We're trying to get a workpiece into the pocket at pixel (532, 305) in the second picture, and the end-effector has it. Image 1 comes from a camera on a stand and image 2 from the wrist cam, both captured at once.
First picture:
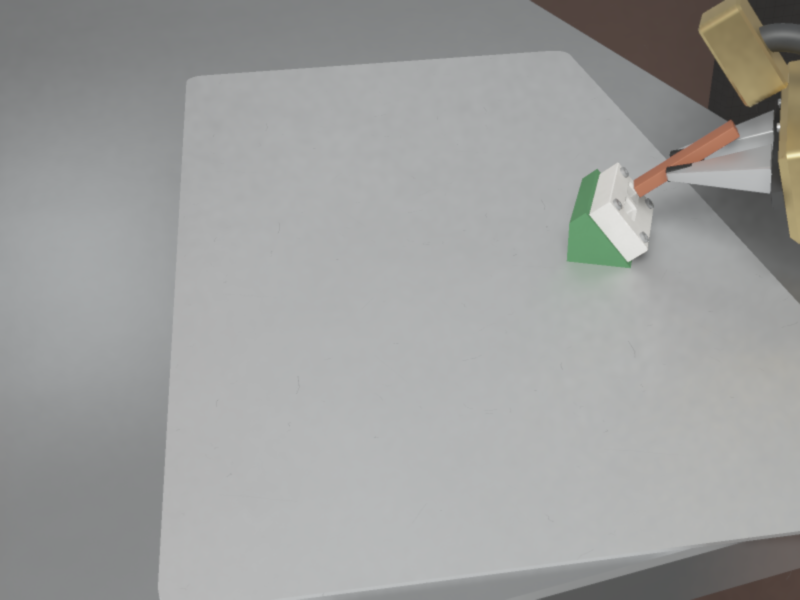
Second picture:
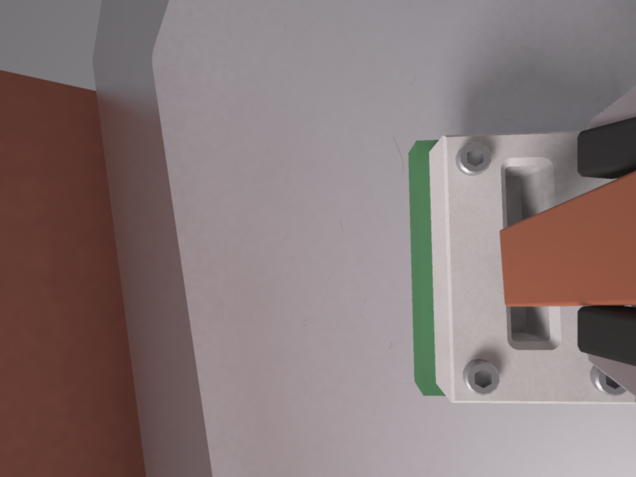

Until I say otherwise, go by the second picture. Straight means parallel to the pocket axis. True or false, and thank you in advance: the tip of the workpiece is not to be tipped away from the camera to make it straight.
False

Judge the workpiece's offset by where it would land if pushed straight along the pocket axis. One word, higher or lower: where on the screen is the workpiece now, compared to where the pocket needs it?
higher

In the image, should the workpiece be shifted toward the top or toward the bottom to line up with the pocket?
Toward the bottom

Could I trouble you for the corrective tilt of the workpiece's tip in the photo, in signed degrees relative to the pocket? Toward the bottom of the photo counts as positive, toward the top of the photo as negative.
-7°

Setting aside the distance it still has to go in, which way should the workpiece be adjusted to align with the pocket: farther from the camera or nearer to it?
Farther

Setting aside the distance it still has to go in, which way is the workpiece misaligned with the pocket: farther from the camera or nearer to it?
Nearer

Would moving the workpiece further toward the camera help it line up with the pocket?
No
